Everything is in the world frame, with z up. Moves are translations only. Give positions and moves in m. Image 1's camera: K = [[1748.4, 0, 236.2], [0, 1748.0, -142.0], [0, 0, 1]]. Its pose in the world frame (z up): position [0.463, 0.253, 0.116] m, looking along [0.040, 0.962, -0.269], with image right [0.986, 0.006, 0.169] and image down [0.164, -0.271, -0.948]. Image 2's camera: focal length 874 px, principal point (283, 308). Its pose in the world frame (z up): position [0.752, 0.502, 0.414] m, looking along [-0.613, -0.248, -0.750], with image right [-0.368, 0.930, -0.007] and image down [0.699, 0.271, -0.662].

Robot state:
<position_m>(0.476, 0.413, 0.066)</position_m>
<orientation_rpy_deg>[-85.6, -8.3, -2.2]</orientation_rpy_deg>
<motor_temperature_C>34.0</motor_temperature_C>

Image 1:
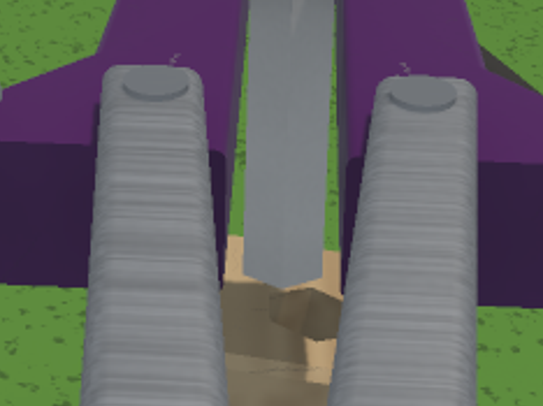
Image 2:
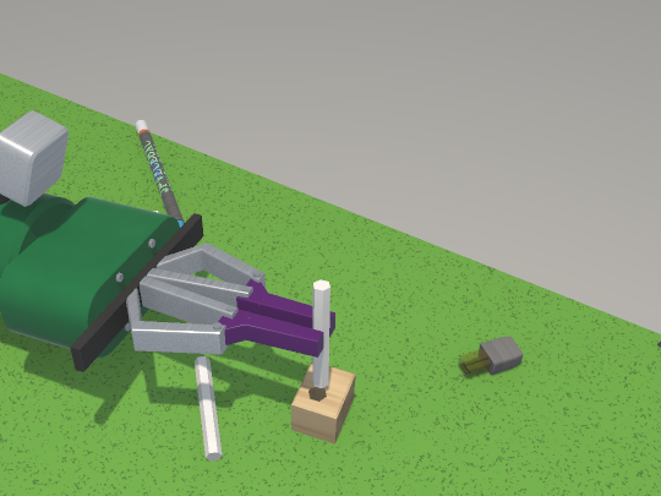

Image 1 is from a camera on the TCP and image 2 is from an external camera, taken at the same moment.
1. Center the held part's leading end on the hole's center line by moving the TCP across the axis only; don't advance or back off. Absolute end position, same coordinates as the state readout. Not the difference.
(0.480, 0.413, 0.066)
